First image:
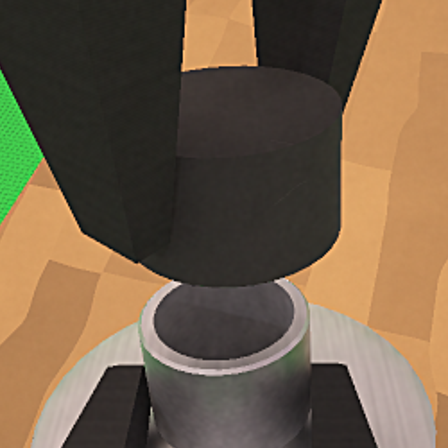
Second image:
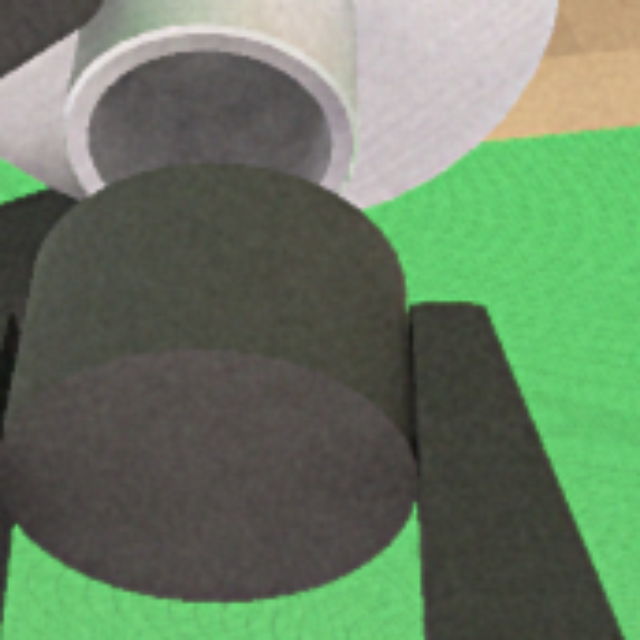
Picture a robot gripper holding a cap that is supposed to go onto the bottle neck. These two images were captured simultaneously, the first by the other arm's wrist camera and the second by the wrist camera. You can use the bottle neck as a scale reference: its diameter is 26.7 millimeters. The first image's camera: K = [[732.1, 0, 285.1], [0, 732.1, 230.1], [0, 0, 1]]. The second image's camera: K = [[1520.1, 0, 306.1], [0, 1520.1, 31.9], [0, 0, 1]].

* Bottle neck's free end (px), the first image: x=224, y=312
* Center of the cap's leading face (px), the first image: x=234, y=225
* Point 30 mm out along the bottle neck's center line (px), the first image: x=206, y=135
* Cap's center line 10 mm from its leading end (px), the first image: x=229, y=163
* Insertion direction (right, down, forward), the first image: [0.03, 0.85, 0.53]
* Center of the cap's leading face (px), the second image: x=220, y=296
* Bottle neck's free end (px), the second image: x=210, y=145
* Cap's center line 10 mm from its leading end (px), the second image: x=214, y=394
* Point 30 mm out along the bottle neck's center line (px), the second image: x=186, y=421
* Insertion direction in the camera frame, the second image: [0.01, -0.62, 0.78]
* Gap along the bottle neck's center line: 16 mm
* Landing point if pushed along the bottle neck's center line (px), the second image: x=229, y=163
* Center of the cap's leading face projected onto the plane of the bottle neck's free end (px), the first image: x=241, y=312

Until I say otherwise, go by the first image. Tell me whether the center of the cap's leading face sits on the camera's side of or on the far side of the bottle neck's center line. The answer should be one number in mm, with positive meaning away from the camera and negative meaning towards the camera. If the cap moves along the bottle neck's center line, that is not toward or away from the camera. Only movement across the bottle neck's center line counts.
0

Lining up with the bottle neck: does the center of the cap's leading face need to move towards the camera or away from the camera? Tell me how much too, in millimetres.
0 mm
